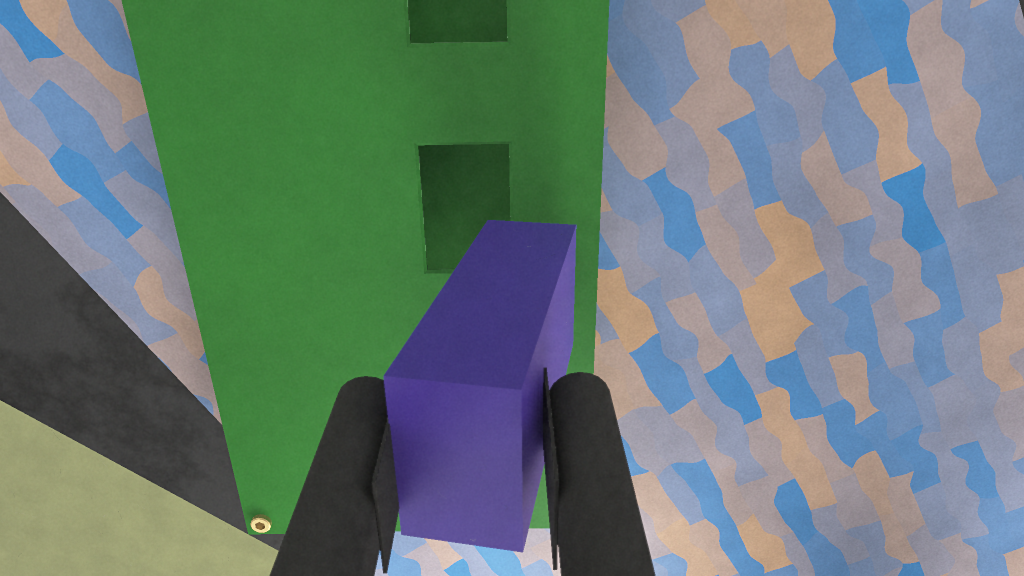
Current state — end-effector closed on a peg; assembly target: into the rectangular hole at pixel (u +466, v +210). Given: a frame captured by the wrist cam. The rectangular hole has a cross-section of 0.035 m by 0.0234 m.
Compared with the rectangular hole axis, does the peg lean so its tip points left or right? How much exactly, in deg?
Right, 12.1°
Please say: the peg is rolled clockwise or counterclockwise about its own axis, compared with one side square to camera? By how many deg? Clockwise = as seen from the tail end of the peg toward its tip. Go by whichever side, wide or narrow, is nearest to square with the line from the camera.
Counterclockwise, 20.1°
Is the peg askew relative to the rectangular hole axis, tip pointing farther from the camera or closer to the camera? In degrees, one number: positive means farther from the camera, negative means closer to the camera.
-0.6
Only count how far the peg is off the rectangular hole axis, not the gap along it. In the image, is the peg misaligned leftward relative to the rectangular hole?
No
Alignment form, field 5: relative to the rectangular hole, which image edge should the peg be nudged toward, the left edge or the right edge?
Left edge
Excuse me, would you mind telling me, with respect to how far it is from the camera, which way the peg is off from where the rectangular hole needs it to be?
Too far from the camera
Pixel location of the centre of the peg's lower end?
(531, 283)
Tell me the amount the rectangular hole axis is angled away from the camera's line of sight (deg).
19.3°
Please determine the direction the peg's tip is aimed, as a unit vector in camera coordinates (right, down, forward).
[0.20, -0.43, 0.88]
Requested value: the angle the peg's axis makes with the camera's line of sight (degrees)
27.1°
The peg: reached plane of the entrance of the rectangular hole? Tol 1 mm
No
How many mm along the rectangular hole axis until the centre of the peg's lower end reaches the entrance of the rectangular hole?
11.6 mm
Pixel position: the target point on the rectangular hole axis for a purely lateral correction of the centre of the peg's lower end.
(464, 225)
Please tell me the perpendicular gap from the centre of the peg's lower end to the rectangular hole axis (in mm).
23.7 mm
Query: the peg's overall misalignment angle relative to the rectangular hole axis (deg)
12.1°
